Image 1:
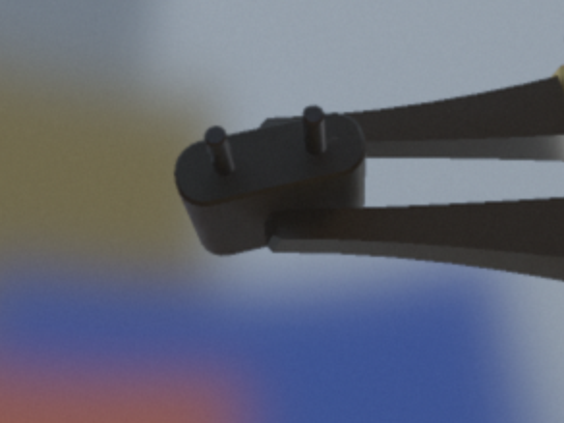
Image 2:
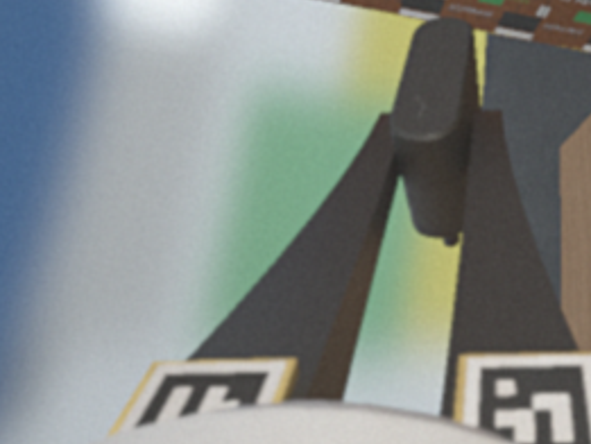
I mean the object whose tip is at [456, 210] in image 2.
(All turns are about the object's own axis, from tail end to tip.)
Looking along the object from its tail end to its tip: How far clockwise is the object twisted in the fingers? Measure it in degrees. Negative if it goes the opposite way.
4
